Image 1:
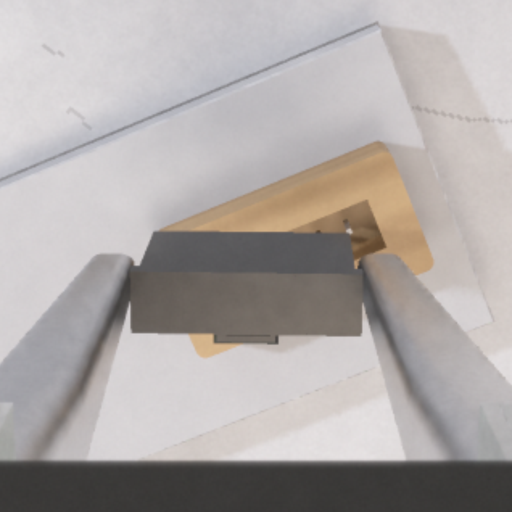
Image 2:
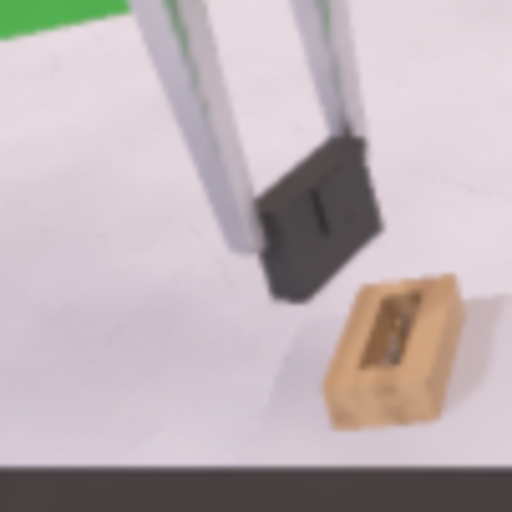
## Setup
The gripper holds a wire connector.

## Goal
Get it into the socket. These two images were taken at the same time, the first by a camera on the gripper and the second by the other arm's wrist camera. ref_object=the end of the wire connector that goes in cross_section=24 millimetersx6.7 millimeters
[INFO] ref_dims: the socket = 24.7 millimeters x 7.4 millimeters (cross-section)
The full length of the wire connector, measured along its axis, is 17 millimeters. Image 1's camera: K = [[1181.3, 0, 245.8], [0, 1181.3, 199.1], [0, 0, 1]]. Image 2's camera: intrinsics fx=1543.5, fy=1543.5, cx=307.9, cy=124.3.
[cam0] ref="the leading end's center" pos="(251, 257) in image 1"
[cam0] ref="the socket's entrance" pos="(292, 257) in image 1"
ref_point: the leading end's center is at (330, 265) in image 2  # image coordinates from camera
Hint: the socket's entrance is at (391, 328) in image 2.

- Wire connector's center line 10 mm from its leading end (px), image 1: (248, 283)
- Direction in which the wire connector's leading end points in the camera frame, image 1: [0.04, -0.26, 0.97]
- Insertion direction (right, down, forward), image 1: [0.00, -0.24, 0.97]
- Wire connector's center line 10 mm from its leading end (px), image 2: (315, 211)
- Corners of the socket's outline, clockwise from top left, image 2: (382, 295), (423, 290), (401, 365), (356, 369)
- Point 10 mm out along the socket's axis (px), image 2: (377, 276)
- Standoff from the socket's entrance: 15 mm
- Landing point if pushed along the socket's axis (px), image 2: (351, 343)
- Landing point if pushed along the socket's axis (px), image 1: (250, 226)

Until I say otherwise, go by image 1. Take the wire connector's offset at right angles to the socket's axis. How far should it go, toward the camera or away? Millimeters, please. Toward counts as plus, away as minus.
-5 mm

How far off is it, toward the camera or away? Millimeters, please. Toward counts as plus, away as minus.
+5 mm

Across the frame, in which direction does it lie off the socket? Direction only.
left

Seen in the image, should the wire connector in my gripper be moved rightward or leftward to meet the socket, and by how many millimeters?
Rightward, 5 mm

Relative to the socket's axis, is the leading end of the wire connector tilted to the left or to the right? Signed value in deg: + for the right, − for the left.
2

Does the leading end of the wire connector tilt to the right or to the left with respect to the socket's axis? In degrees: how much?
2° right

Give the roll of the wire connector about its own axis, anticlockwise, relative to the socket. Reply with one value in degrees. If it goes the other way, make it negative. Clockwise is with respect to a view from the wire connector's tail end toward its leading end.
-23

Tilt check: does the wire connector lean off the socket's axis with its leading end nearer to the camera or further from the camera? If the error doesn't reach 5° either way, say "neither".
neither

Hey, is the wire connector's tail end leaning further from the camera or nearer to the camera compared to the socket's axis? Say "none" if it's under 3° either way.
none

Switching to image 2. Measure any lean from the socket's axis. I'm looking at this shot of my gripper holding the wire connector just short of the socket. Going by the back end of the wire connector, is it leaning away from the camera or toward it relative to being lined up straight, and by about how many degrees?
Toward the camera, 2°

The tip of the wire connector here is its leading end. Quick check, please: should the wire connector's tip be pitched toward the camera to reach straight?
Yes

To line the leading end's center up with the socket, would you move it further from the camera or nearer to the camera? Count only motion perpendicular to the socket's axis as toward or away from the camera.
Further
